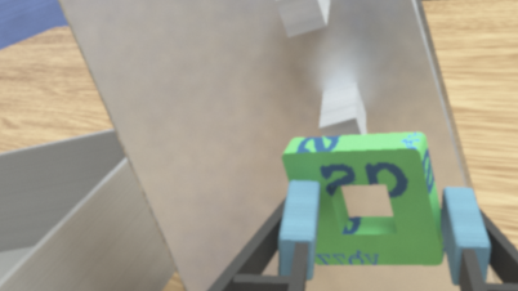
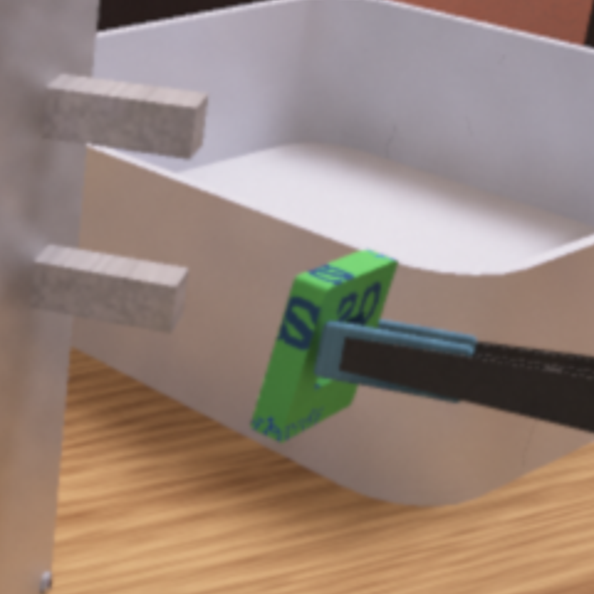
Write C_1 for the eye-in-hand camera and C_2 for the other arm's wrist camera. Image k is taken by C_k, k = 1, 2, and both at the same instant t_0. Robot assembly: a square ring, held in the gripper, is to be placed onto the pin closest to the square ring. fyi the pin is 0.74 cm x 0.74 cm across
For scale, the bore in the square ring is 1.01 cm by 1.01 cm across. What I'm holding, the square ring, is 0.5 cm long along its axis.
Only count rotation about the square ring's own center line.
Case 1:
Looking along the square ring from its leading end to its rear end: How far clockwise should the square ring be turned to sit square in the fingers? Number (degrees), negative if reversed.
-16
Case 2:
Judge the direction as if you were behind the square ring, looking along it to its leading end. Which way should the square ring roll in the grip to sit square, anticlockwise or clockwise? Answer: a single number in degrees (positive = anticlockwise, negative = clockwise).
-16
